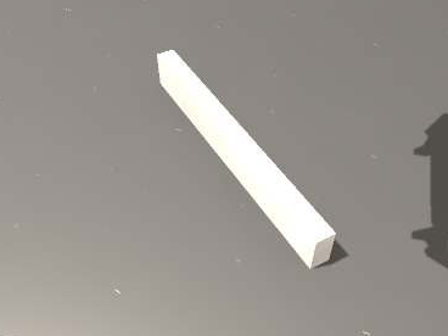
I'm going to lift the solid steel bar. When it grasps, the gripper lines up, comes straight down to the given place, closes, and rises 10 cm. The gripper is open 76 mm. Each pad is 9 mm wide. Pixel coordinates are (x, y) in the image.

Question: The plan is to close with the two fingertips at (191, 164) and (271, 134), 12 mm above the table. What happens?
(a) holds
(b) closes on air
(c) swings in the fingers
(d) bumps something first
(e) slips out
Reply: a
